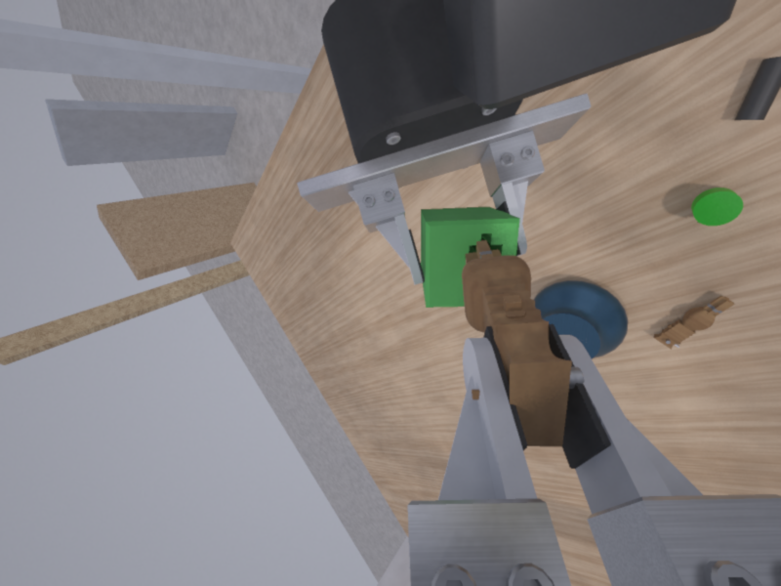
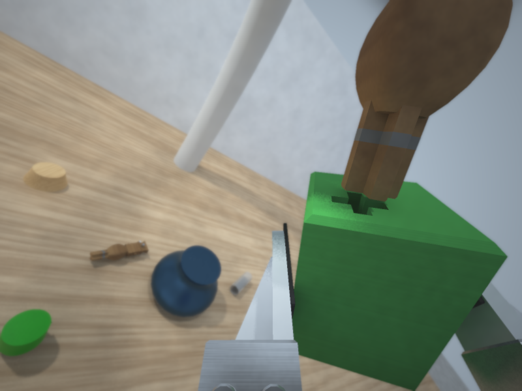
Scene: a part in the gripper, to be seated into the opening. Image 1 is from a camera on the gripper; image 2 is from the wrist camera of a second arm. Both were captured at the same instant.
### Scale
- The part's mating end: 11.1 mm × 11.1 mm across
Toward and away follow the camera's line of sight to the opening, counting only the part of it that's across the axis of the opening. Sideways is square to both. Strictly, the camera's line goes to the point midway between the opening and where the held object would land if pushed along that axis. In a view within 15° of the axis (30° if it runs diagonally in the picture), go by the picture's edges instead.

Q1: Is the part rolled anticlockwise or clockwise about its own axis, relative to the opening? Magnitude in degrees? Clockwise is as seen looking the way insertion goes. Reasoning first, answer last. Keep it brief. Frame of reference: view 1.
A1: Across its tip, its midline runs from (466, 257) to (497, 253)
Matched to the opening, that would run from (466, 255) to (497, 255)
So it's rolled about 7° anticlockwise
Answer: 7° anticlockwise
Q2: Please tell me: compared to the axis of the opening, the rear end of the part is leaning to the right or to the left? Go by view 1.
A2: Left
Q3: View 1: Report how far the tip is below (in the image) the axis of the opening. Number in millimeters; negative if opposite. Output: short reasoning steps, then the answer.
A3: Tip at (481, 255), opening at (485, 249)
Gap along the axis ≈ 2.0 mm
Pushed straight in, it lands at (480, 254)
Its miss has a component of 4.5 px toward the bottom of the picture
Scale that way ≈ 2.82 px/mm
Offset = 4.5 / 2.82 = 1.6 mm
Answer: 1.6
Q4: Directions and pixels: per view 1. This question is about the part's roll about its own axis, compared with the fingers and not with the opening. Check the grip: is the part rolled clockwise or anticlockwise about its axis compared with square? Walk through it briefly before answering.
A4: Across its tip, its midline runs from (466, 257) to (497, 253)
Square in the fingers, that would run from (466, 255) to (497, 255)
So it's rolled about 8° anticlockwise
Answer: Anticlockwise
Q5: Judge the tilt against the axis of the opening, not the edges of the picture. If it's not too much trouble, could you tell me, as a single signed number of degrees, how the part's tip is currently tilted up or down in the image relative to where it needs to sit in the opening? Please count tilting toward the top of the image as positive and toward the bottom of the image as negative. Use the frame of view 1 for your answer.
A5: +7°
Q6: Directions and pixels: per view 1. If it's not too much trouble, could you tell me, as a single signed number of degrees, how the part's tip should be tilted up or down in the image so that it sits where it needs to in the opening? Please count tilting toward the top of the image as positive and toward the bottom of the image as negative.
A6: -7°
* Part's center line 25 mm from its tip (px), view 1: (493, 289)
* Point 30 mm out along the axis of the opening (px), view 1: (513, 276)
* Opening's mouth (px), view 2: (358, 202)
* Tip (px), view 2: (367, 192)
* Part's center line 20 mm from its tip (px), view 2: (400, 95)
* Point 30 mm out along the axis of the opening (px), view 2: (402, 36)
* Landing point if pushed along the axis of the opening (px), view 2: (364, 200)
